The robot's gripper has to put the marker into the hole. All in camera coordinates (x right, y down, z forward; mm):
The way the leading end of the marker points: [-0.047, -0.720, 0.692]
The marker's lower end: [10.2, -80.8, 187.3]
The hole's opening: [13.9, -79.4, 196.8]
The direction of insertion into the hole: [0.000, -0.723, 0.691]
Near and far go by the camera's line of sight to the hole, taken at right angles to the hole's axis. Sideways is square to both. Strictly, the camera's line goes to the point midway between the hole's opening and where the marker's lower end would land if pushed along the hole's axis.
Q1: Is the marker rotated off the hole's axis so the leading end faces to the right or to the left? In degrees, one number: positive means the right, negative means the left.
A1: -3
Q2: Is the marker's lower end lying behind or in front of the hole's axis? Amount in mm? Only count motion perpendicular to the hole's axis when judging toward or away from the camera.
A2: In front, 8.3 mm
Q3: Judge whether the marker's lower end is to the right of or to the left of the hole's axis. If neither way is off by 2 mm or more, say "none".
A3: Left
